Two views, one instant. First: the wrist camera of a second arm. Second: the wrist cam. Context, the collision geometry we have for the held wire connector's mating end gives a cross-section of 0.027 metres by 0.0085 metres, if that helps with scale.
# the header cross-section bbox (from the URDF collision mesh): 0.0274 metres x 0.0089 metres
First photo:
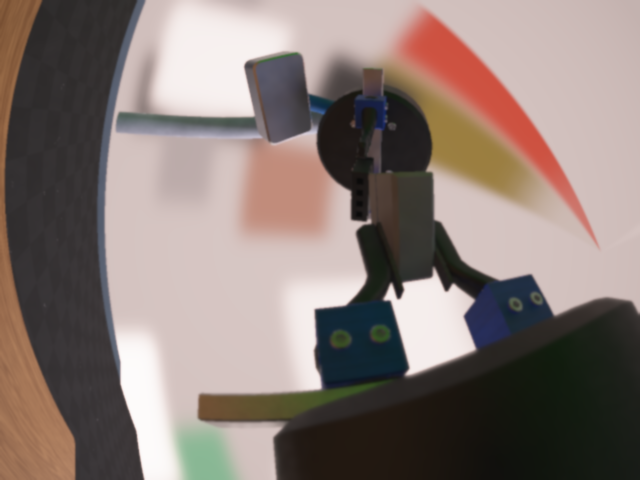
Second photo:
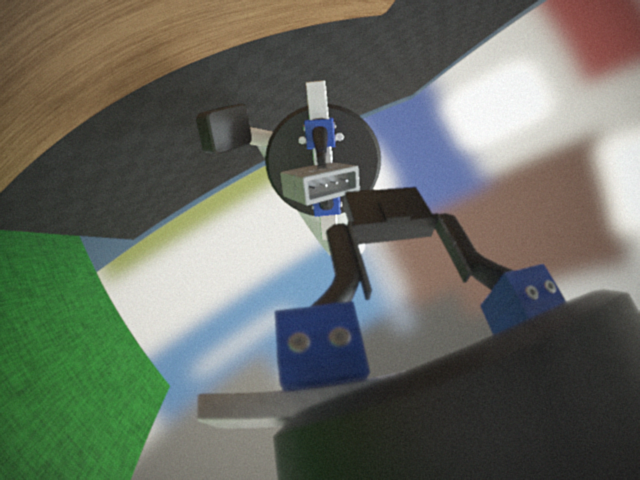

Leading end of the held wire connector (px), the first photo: (359, 198)
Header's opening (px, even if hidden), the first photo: (387, 217)
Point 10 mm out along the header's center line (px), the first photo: (379, 213)
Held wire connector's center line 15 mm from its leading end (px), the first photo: (364, 183)
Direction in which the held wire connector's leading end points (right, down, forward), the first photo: [-0.27, 0.62, -0.74]
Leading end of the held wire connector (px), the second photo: (380, 197)
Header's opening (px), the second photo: (333, 184)
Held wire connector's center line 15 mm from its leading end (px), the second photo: (393, 226)
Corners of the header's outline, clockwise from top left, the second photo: (307, 181), (355, 170), (356, 188), (309, 200)
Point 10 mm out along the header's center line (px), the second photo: (346, 188)
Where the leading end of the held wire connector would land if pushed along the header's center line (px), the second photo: (325, 183)
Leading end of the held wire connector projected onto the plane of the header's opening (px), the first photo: (383, 205)

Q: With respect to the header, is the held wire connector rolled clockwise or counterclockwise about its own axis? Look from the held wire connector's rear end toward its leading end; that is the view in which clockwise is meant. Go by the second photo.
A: Counterclockwise

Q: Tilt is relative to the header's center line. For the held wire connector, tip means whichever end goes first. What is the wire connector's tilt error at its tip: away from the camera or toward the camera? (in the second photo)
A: The tip is off by 16° away from the camera.

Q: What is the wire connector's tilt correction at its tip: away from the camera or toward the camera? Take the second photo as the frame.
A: The tip needs 16° toward the camera.

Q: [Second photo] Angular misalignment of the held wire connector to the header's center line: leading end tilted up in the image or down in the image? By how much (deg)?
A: Up, 31°

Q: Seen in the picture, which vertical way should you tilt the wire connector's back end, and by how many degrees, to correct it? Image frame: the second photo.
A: Up, 31°

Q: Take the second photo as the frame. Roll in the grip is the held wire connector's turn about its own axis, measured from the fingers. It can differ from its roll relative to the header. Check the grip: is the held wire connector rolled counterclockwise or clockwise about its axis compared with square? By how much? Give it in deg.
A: 0°

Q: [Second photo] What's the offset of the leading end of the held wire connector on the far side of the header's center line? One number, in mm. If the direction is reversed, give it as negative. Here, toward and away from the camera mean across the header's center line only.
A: -4.6

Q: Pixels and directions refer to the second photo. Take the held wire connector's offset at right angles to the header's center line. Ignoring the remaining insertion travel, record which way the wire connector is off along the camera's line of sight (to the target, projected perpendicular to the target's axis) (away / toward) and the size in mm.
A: Toward, 4.6 mm

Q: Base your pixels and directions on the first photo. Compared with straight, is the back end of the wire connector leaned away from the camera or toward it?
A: Away from the camera

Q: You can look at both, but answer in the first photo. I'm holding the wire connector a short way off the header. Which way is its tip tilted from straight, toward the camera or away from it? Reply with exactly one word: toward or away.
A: toward
